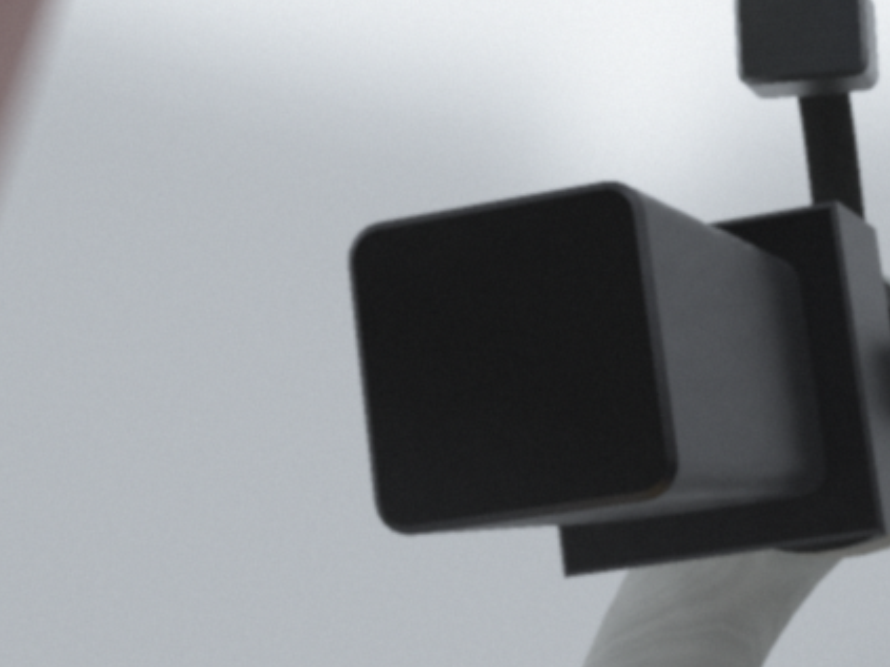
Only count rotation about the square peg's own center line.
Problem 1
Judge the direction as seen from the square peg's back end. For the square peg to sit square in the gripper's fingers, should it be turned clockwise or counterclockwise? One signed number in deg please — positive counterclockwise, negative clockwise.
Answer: 5

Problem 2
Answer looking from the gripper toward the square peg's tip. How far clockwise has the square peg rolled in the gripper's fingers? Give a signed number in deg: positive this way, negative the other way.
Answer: 5

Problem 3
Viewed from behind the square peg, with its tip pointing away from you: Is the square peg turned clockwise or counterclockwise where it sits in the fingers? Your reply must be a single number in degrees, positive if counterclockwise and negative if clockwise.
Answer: -5

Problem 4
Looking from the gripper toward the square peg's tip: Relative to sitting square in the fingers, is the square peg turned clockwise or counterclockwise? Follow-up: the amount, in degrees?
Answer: Clockwise, 5°
